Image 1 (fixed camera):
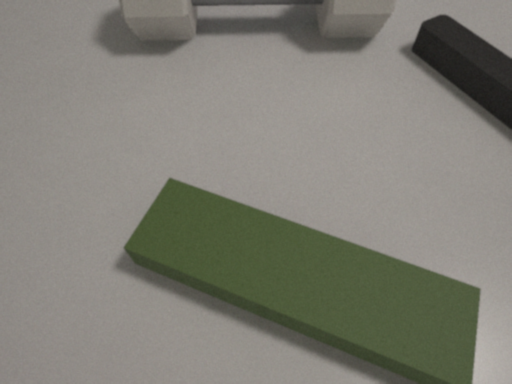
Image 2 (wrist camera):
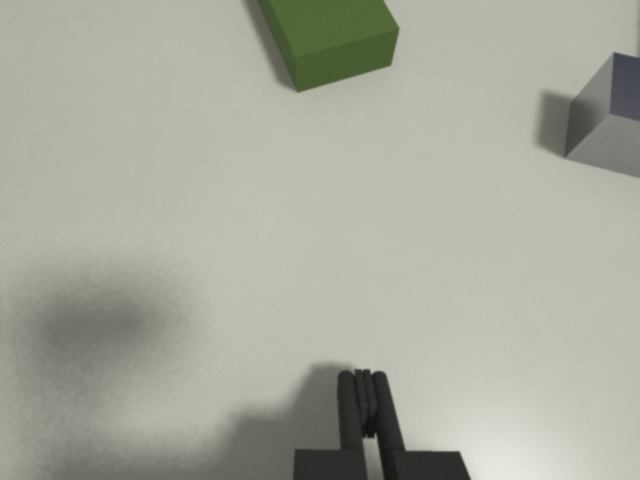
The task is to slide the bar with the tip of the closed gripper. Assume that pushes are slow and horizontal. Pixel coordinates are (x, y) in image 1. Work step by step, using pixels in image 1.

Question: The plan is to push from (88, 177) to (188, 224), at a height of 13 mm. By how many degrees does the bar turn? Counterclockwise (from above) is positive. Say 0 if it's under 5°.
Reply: Center of mass: (294, 275)
The line of the push goes through the center of mass.
That leaves almost no lever to turn it.
Answer: 0
